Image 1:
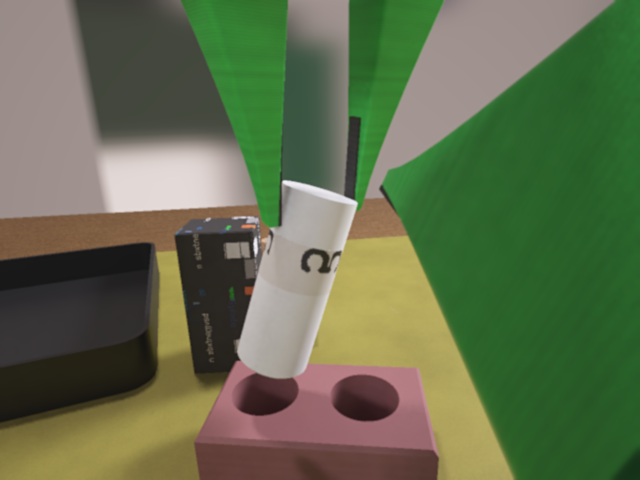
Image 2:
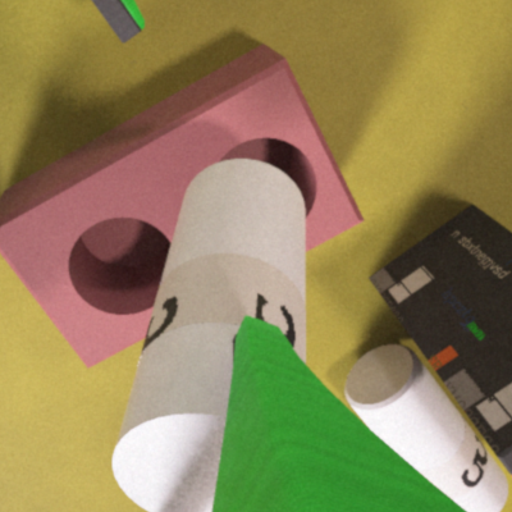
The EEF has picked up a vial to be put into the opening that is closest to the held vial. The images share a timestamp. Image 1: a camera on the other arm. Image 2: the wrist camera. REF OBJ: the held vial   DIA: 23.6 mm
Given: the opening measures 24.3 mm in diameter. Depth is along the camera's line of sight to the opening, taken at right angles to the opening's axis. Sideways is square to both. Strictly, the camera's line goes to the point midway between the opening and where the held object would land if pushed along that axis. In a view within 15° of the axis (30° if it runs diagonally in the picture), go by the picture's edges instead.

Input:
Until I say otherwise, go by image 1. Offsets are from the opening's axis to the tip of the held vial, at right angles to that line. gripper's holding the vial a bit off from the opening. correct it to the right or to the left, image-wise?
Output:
to the left
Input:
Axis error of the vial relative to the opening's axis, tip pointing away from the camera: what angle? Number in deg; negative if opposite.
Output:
-1
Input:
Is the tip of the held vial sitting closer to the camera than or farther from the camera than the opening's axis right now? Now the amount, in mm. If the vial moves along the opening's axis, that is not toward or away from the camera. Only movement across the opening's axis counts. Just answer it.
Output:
6.8 mm closer
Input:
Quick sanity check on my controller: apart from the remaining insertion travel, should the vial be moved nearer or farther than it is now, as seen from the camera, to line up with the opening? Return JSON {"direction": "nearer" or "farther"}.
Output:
{"direction": "farther"}
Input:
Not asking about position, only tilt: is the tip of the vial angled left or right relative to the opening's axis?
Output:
left
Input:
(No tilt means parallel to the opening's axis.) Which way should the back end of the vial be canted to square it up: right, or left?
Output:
It should be canted left.
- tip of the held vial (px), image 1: (271, 358)
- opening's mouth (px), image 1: (265, 391)
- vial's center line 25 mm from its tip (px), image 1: (291, 291)
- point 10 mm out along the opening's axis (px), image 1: (263, 367)
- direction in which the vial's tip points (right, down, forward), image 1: [-0.28, 0.94, 0.21]
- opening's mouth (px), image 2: (263, 191)
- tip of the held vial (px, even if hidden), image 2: (243, 209)
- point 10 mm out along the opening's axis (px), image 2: (271, 206)
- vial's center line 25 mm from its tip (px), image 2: (232, 295)
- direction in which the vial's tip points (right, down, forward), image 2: [0.10, -0.57, 0.81]
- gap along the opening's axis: 17.8 mm
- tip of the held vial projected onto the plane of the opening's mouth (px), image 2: (232, 180)
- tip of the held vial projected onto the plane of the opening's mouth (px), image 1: (275, 403)
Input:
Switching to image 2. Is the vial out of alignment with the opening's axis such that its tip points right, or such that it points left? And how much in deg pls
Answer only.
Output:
17° right
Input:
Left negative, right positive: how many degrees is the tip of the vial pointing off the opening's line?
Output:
17°
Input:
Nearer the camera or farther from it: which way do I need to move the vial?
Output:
Farther from it.
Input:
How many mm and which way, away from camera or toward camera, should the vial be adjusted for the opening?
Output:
5.4 mm away from the camera.
